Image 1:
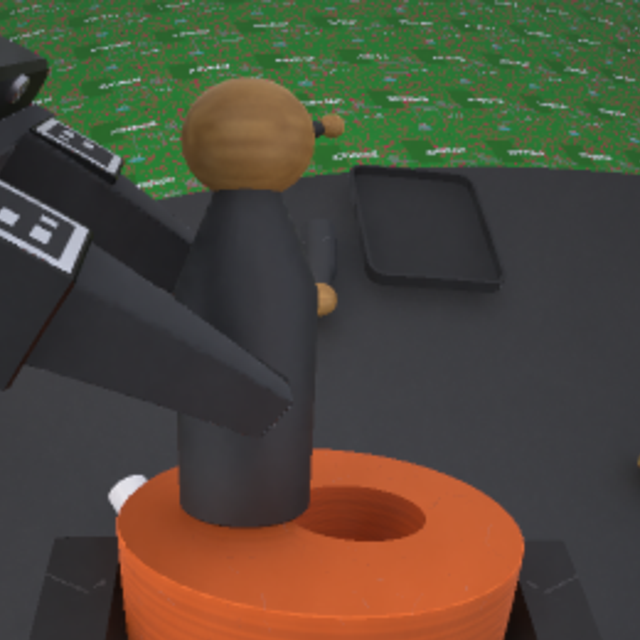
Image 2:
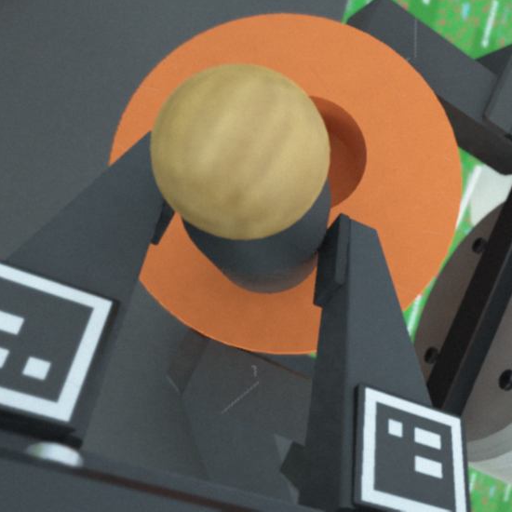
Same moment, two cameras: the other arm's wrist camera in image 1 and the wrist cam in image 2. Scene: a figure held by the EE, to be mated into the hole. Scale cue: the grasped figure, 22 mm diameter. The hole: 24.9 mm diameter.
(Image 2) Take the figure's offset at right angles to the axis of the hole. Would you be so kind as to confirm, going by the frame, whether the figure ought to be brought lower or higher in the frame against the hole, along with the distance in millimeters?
Higher, 17.9 mm

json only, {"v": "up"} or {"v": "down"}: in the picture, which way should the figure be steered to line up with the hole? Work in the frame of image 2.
{"v": "up"}

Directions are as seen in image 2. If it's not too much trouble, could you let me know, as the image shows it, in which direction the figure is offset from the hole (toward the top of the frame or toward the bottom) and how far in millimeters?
Toward the bottom of the frame, 17.9 mm

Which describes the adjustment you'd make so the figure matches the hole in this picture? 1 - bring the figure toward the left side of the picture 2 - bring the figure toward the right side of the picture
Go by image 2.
2

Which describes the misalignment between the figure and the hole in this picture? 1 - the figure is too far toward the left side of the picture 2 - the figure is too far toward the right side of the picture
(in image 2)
1
